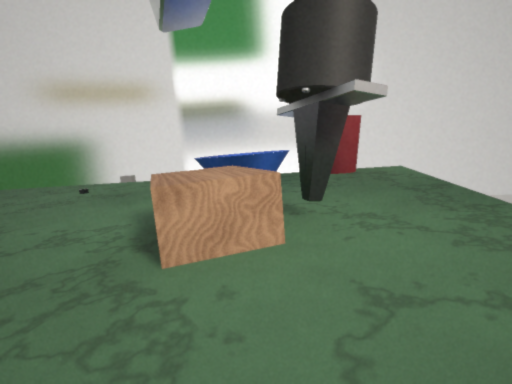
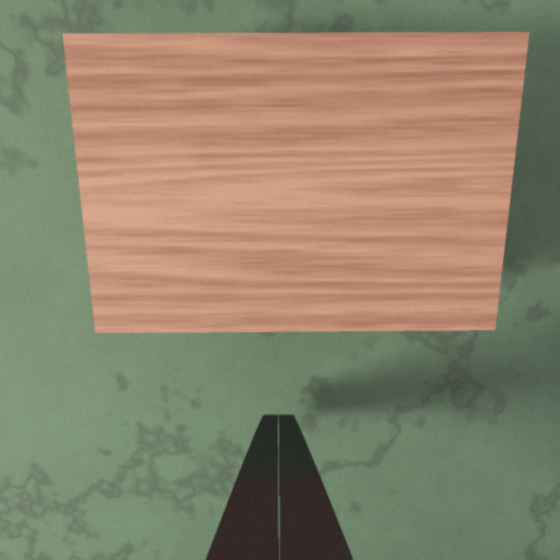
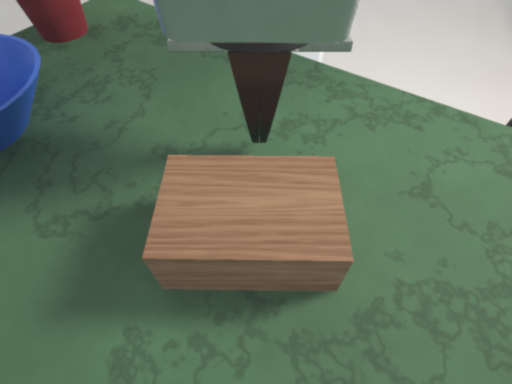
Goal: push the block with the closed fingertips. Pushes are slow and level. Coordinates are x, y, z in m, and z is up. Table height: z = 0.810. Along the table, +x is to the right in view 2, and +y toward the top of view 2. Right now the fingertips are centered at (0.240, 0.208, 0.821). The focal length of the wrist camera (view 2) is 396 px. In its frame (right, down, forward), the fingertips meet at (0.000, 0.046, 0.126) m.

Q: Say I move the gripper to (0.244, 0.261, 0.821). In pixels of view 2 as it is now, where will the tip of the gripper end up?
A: (289, 259)

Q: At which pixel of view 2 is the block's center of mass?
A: (292, 193)

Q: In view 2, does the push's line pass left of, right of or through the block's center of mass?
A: Through it

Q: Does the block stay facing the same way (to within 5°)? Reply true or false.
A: true

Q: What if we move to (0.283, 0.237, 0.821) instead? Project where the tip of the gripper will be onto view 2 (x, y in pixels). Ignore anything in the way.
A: (421, 339)

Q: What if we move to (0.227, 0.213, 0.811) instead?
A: (238, 394)
